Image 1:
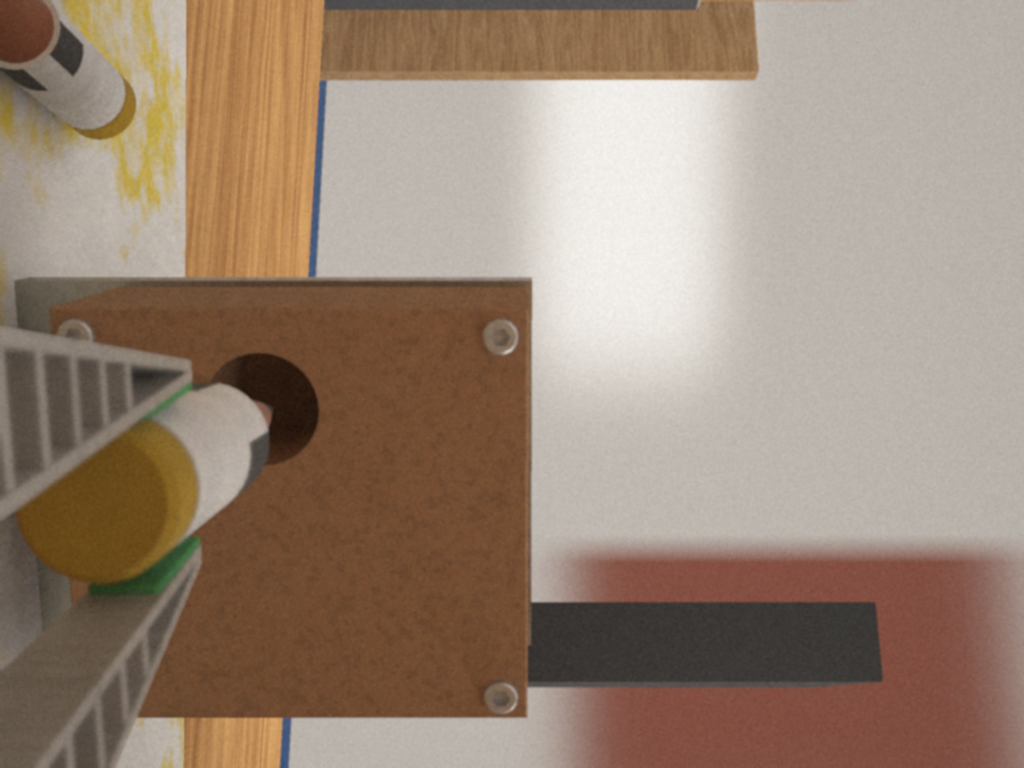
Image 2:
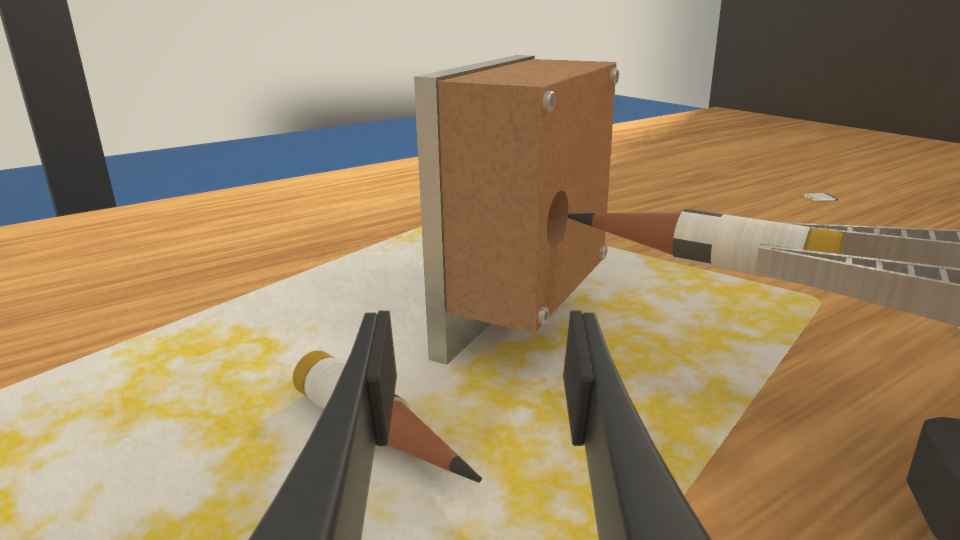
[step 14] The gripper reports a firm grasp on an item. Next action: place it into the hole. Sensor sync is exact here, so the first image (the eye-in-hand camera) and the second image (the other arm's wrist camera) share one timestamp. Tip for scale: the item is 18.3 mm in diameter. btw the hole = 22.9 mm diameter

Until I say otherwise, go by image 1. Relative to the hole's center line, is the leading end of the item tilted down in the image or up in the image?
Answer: Down
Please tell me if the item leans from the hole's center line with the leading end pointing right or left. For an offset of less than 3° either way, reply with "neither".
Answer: neither
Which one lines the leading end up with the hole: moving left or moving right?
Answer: Left
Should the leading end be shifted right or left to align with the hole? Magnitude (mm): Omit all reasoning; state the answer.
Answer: Left, 2.5 mm
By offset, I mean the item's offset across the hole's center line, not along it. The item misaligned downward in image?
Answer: No
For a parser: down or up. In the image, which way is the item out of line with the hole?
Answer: up
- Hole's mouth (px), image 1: [261, 409]
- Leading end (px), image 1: [268, 409]
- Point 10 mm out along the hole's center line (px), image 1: [249, 420]
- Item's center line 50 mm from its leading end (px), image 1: [198, 447]
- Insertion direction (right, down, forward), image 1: [0.00, -0.18, 0.98]
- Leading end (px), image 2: [568, 215]
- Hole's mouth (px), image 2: [558, 219]
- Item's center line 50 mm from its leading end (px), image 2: [699, 237]
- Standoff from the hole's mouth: 4.8 mm
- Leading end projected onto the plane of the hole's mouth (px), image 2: [557, 214]
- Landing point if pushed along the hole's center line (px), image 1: [273, 404]
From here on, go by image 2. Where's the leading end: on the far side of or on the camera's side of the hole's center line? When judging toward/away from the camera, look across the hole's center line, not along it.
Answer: Camera's side
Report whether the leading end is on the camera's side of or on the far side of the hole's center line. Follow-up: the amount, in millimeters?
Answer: Camera's side, 1.8 mm
